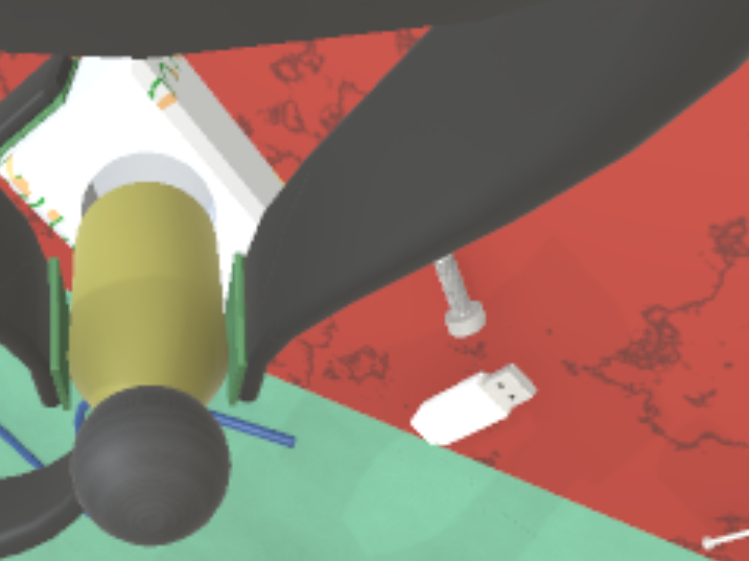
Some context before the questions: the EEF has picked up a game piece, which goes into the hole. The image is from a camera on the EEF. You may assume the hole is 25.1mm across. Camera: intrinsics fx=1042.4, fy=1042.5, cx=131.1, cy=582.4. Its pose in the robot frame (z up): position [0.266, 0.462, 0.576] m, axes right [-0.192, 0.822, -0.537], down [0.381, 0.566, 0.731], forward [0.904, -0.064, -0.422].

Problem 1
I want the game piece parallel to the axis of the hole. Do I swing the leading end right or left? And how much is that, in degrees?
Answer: 4 degrees right
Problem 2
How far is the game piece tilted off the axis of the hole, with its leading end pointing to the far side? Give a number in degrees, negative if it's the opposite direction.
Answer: 1
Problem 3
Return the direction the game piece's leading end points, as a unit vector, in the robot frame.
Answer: [0.31, -0.47, -0.83]
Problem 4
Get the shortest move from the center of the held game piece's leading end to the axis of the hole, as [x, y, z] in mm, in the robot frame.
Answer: [7.8, 1.9, 1.8]
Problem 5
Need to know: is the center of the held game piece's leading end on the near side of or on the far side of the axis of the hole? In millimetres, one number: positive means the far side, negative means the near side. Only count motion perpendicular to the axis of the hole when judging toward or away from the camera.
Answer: -8.2
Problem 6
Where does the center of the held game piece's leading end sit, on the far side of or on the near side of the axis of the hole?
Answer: near side
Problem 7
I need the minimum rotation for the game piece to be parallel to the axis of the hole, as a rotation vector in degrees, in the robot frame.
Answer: [4, 1, 1]
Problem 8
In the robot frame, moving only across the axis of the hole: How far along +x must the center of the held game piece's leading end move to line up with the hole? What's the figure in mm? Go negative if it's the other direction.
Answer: 7.8
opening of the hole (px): (148, 217)
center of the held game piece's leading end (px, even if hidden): (146, 247)
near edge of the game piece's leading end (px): (153, 183)
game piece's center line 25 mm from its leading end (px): (147, 337)
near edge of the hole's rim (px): (155, 152)
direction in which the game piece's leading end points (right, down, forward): [0.00, -0.75, 0.66]
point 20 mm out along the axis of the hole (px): (141, 277)
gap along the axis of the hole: 23.9 mm
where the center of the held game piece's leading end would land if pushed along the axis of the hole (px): (153, 175)
